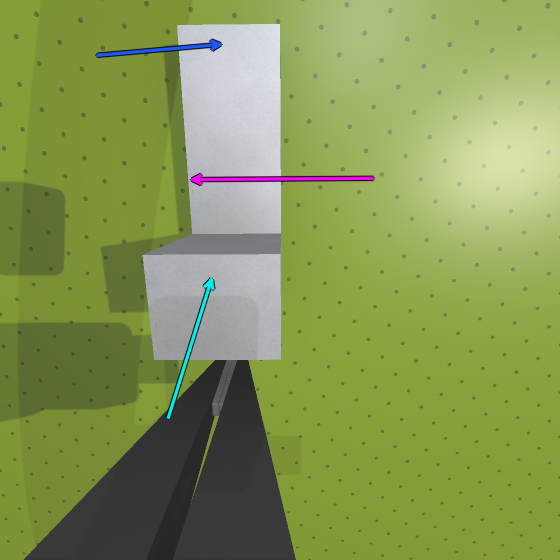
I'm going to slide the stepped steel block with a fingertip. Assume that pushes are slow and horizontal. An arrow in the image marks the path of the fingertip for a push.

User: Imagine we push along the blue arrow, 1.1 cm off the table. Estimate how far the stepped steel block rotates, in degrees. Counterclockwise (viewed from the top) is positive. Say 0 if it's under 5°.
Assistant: -14
